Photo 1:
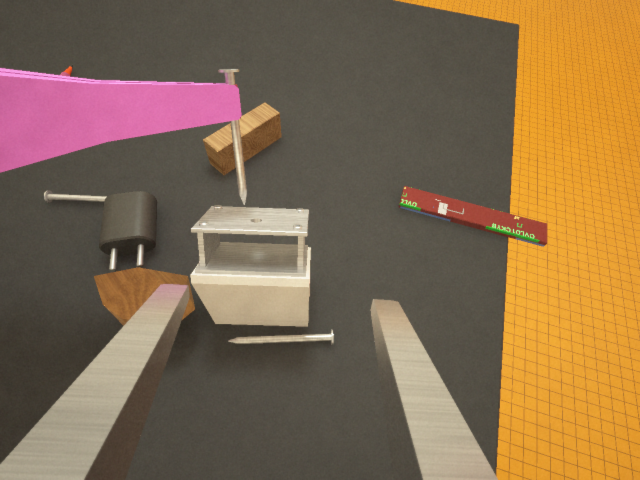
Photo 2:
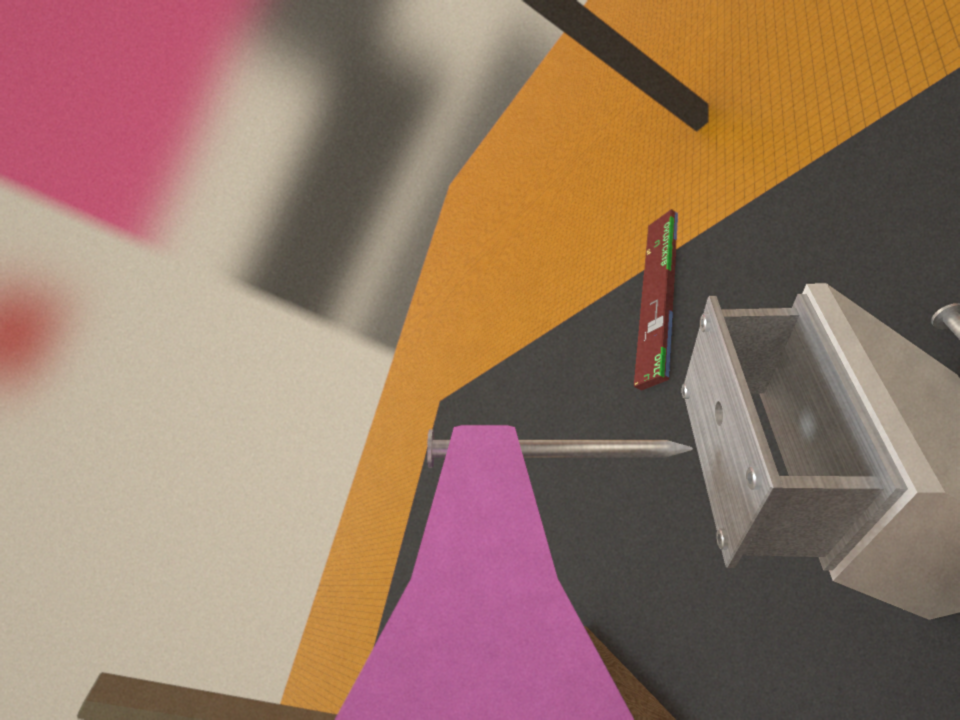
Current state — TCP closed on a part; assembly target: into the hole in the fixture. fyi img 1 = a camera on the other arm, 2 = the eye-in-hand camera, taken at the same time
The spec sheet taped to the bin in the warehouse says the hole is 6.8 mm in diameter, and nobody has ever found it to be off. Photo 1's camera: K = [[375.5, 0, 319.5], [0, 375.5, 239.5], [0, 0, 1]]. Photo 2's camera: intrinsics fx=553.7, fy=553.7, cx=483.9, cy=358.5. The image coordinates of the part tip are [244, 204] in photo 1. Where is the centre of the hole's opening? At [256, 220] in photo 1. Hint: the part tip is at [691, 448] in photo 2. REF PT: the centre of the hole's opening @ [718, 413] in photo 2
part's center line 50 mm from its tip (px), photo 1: [233, 114]
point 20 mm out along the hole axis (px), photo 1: [255, 186]
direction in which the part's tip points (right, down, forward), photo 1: [0.02, 0.89, 0.45]
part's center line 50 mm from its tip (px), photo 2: [507, 448]
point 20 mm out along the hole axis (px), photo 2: [643, 413]
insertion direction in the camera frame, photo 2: [0.99, -0.01, -0.10]
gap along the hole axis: 8 mm
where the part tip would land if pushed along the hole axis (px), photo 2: [720, 448]
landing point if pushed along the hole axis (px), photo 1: [244, 216]

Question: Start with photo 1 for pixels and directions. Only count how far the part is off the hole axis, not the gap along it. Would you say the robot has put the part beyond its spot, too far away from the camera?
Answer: Yes

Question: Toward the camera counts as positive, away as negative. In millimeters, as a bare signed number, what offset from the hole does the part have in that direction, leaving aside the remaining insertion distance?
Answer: -7

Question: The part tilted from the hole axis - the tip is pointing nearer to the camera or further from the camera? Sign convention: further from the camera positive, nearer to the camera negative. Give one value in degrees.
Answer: 4.1

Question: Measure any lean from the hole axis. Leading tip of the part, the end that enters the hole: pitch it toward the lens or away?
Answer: Toward the lens

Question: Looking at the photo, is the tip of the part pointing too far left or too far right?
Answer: It's pointing too far right.

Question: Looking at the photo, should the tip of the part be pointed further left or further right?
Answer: It should be pointed further left.
